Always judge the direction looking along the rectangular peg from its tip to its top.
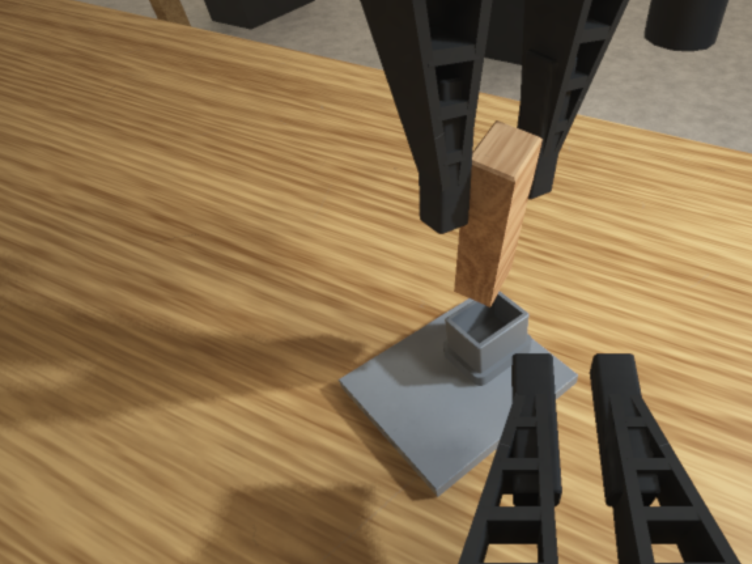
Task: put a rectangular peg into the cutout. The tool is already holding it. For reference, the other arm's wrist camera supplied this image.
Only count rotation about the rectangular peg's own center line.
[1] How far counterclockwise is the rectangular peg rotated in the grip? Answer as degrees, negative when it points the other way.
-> -26.4
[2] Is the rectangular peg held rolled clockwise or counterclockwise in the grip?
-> clockwise
